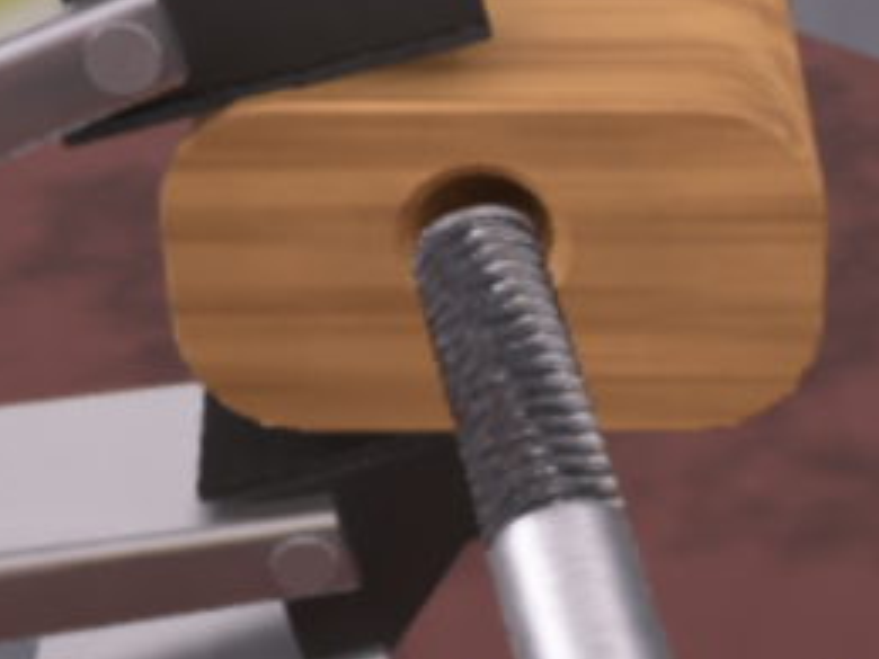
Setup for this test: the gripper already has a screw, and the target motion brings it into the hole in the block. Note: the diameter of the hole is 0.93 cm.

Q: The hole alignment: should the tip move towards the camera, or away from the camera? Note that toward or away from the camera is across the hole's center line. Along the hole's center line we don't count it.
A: Away
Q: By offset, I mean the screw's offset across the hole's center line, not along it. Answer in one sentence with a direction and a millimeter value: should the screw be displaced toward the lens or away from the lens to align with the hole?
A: It should be displaced 4 mm away from the lens.
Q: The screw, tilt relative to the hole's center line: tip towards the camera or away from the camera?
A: Towards
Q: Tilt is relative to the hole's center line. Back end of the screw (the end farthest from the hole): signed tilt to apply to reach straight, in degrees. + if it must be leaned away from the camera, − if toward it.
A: -24°
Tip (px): [473, 244]
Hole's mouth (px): [482, 244]
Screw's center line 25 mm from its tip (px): [582, 623]
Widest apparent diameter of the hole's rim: 143 px
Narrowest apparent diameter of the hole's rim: 125 px
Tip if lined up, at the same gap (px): [471, 306]
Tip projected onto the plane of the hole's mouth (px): [483, 185]
